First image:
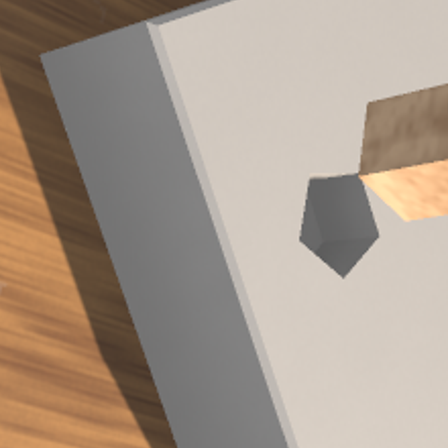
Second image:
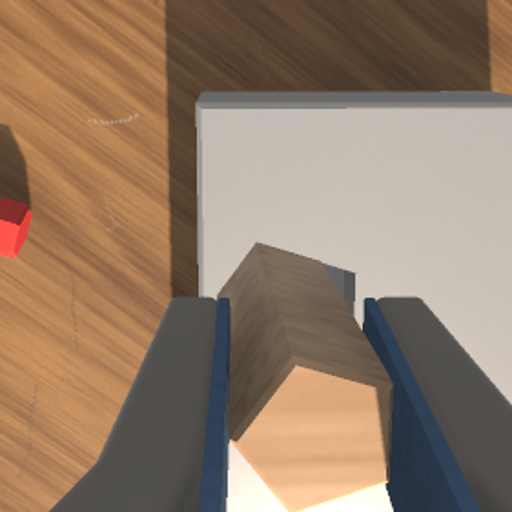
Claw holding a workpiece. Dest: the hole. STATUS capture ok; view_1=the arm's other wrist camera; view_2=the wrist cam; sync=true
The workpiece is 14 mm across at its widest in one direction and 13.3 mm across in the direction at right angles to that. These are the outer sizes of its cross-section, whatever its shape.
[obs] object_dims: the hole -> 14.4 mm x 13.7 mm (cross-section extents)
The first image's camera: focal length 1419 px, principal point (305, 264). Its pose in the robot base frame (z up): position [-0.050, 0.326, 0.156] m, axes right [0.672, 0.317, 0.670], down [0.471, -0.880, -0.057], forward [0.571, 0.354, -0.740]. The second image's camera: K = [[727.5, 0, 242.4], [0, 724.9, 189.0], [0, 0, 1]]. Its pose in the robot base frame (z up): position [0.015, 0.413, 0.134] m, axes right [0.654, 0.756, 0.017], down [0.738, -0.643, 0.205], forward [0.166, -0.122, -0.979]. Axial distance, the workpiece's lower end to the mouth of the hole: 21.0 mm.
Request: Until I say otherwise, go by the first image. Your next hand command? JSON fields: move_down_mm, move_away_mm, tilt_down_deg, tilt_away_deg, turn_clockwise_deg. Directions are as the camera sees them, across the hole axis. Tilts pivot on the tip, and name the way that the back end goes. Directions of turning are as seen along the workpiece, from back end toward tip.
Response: {"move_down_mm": 6.7, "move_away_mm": 10.0, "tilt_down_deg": 2, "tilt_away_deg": -2, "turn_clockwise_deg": 0}
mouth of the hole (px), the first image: (339, 220)
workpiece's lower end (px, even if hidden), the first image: (395, 156)
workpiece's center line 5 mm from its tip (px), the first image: (429, 150)
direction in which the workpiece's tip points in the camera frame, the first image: [-0.69, 0.09, 0.71]
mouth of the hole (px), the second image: (316, 299)
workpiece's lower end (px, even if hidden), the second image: (273, 293)
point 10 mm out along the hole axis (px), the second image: (324, 323)
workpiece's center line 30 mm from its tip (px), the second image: (309, 402)
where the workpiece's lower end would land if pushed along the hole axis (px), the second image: (265, 247)
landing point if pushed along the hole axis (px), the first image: (274, 176)

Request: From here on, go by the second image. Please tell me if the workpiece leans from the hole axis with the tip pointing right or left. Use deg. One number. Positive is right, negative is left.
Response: -3

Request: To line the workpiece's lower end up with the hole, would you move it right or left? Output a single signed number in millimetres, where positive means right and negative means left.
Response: 5.7

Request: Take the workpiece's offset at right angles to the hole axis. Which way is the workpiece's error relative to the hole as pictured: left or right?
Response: Left
